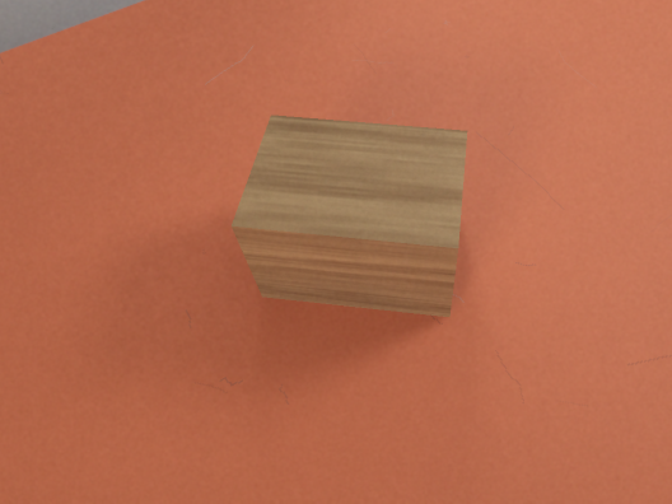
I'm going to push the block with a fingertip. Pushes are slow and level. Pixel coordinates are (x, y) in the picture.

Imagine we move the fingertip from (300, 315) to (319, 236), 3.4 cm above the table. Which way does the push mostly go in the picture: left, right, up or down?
up

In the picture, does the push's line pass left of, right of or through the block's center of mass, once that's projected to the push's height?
Left of it

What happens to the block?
It slides, and turns clockwise by about 10° (seen from above).
